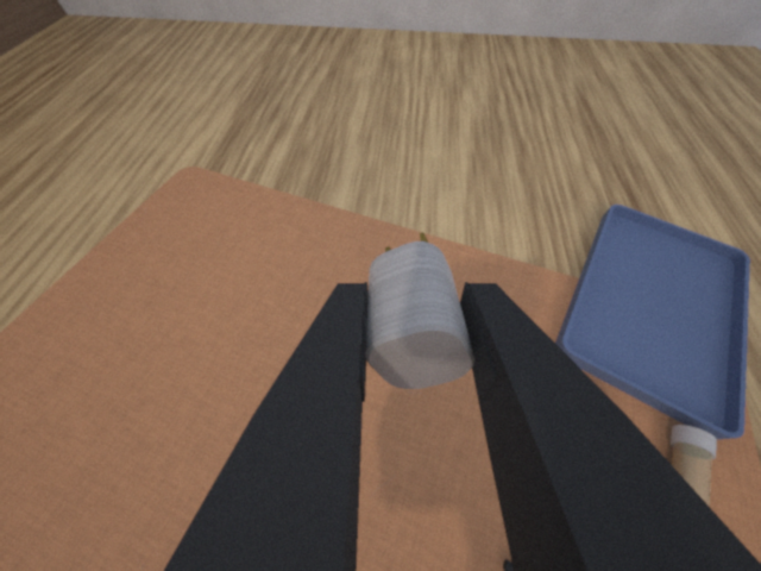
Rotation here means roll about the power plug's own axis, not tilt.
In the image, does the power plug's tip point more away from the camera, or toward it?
Away
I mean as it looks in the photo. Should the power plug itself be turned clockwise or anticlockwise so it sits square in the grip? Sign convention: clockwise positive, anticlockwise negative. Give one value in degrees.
27
